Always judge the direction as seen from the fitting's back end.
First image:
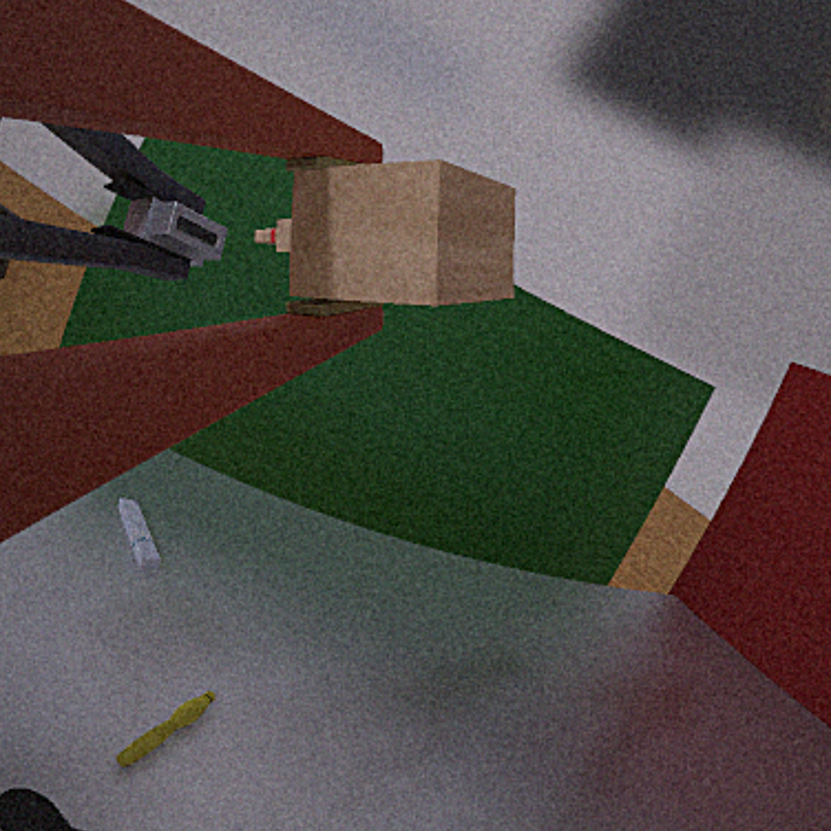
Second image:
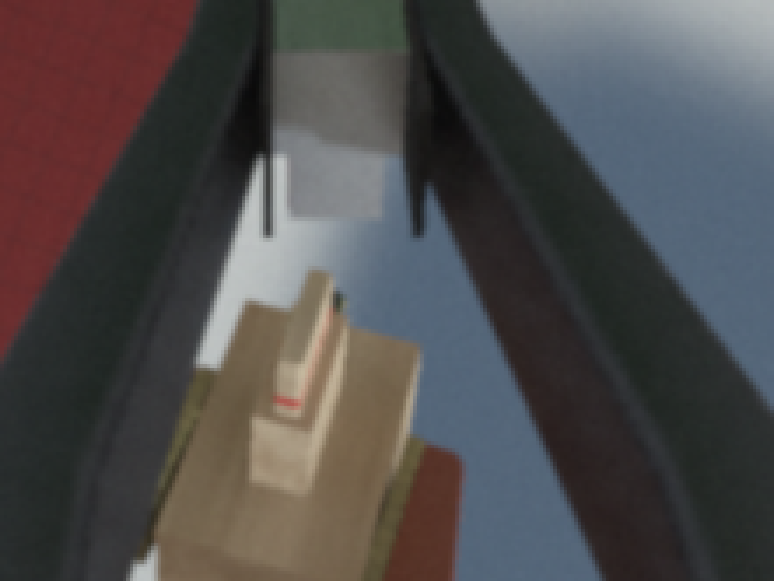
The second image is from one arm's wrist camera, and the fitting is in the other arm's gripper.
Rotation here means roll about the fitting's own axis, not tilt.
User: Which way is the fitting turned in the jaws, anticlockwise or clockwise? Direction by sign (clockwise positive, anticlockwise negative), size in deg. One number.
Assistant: 3.5

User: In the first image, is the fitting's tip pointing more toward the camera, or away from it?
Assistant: away
